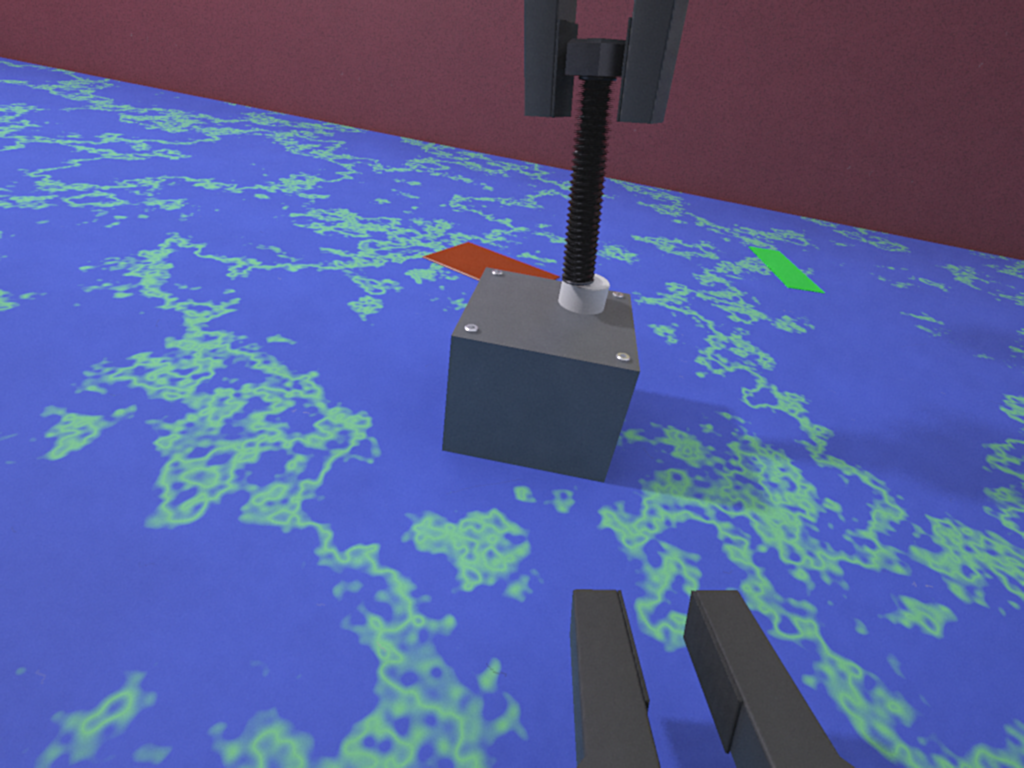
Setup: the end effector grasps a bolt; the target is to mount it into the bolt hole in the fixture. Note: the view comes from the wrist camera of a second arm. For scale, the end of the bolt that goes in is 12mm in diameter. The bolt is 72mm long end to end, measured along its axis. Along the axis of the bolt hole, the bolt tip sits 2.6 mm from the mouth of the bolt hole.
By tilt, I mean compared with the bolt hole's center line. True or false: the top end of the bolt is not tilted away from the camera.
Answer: False
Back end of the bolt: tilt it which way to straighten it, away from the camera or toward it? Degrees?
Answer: Toward the camera, 3°
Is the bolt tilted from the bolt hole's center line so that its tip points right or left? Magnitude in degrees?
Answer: 7° right
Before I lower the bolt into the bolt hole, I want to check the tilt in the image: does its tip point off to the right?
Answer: Yes
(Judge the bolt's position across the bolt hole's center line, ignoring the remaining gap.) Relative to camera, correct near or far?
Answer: Far
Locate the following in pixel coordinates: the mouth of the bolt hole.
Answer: (586, 279)
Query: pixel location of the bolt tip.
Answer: (577, 280)
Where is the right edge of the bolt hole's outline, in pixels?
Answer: (603, 283)
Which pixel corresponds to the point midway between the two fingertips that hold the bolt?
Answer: (592, 119)
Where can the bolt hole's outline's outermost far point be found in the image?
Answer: (587, 274)
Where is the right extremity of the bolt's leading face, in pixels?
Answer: (593, 282)
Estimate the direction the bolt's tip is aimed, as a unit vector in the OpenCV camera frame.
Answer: [-0.04, 0.87, 0.49]
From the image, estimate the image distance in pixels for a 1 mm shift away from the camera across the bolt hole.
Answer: 1.0
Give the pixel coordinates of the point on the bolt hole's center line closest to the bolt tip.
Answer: (588, 273)
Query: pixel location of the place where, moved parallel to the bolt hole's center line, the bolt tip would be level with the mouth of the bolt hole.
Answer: (576, 287)
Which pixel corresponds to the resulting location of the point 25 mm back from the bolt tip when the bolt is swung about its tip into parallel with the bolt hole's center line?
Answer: (593, 210)
